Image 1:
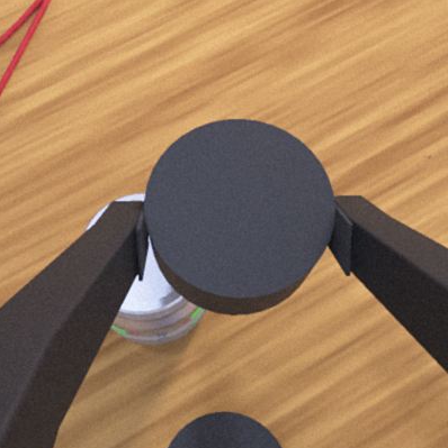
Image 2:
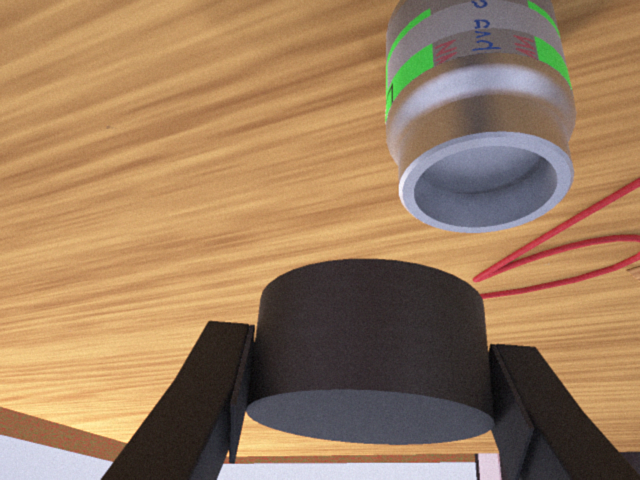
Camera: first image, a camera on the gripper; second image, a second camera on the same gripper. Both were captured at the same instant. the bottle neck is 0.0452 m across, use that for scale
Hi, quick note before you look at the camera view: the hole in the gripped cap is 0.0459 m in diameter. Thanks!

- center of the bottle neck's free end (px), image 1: (141, 250)
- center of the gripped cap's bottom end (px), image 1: (234, 232)
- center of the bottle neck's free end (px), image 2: (483, 191)
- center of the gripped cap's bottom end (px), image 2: (369, 309)
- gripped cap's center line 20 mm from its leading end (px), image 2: (367, 399)
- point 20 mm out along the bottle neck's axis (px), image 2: (490, 255)
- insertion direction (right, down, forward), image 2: [0.07, -0.86, 0.50]
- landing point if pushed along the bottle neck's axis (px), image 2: (372, 168)
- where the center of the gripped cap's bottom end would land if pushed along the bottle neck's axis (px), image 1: (228, 264)
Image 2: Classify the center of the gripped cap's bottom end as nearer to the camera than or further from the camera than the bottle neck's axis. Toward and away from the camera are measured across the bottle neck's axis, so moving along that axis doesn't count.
nearer
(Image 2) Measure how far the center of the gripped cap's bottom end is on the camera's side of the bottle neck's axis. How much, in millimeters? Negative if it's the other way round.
+13
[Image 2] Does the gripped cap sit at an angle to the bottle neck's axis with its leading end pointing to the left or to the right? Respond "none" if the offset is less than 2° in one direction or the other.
none
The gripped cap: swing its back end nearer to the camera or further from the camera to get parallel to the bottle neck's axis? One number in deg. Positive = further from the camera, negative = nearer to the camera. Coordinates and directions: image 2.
-1
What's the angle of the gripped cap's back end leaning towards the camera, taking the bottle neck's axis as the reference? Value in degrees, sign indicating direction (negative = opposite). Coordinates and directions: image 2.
-1
